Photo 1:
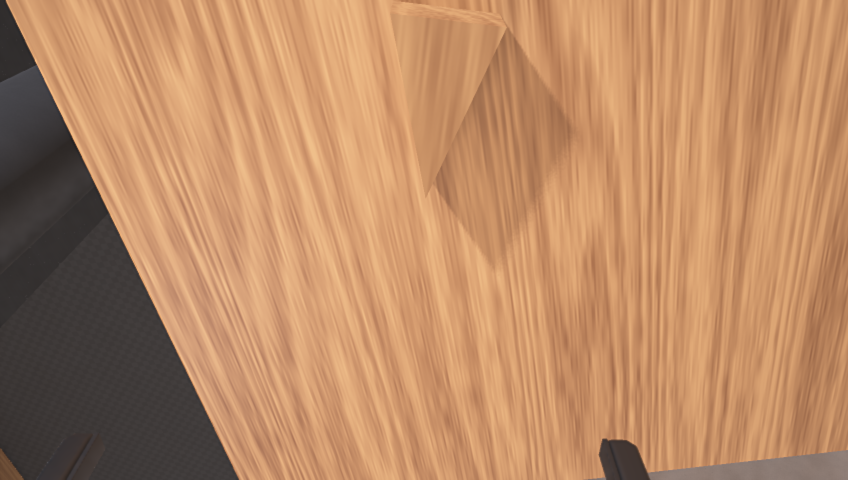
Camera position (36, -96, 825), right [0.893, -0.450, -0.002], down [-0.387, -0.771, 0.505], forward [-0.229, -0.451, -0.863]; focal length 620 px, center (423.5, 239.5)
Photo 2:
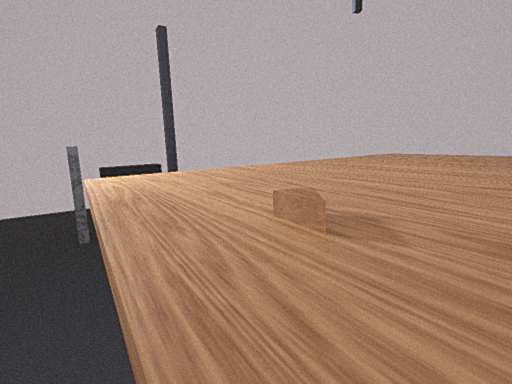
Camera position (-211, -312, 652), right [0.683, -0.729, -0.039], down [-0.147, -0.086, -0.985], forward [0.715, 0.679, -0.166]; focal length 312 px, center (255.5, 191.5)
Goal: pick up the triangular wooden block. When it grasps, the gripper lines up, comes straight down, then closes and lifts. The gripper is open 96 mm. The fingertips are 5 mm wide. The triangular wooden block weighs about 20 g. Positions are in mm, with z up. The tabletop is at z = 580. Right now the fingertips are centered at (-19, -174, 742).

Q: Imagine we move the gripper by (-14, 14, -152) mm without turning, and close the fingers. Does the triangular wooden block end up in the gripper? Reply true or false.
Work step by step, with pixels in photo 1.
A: Open fingertips: (222, 129) and (463, 133)
Their height above the table: 10 mm
Way in: clear.
The fingers overlap it by 15 mm from their tips.
Width at the pads: 11 mm
Once gripped, the pads press on it about 15° from head-on.
Weight: about 20 g
Center of mass: (439, 76), 23 mm horizontally from the middle of where it's gripped
The pads can hold that.
Answer: true

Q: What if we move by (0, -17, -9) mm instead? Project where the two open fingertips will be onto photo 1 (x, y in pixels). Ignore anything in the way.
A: (175, 458) and (616, 464)

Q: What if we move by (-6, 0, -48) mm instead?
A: (167, 303) and (533, 308)

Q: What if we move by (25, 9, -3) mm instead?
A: (185, 353) and (711, 359)

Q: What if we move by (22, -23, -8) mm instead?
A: (272, 446) and (724, 451)

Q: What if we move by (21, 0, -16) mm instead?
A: (216, 348) and (678, 353)

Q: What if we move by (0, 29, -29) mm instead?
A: (68, 246) and (522, 252)
